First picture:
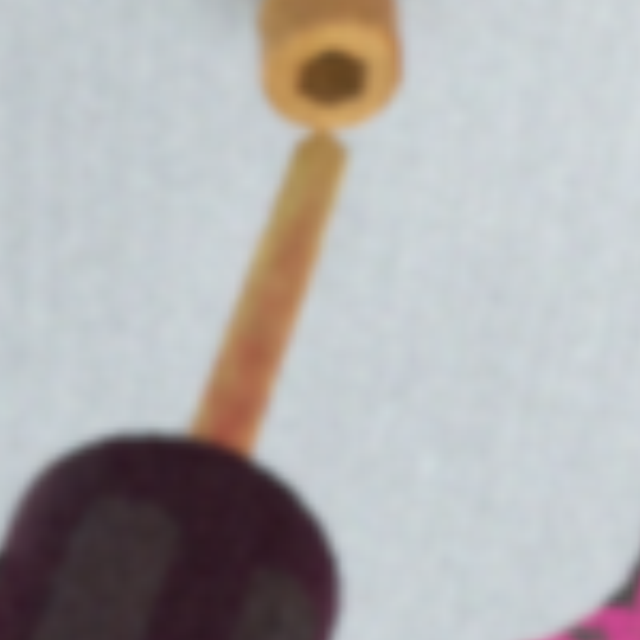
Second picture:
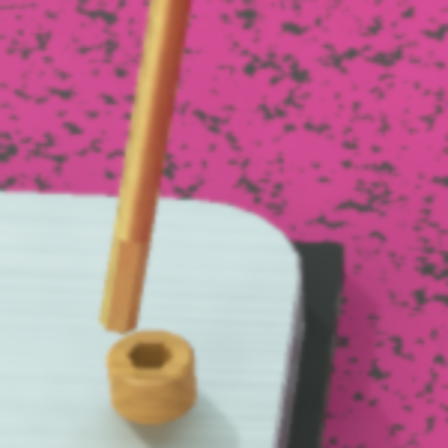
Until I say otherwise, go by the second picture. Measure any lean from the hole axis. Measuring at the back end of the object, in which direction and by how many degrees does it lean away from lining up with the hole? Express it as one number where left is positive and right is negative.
-13.0°
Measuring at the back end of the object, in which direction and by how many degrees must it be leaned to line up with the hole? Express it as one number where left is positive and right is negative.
+13.0°
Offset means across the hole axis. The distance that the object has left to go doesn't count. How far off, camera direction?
1 mm too far from the camera.
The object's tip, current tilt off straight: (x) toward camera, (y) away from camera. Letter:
x
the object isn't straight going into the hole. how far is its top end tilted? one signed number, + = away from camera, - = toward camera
+12.5°
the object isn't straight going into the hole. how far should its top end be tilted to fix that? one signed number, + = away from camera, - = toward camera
-12.5°
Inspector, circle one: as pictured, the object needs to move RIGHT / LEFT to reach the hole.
Right
